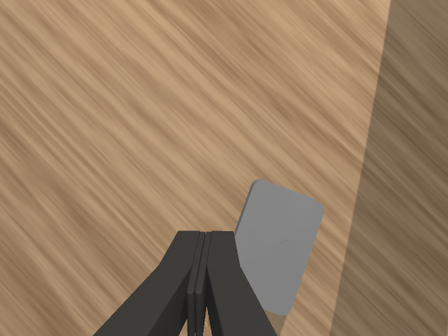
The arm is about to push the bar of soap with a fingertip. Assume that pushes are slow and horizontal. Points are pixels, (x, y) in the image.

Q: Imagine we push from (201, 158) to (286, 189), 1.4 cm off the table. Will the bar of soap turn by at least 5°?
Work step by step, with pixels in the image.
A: In the image, it goes mostly right.
The center of mass is at (270, 243).
The push's line passes above the center of mass.
Pushing right, above the center of mass, turns it clockwise.
Answer: Yes.
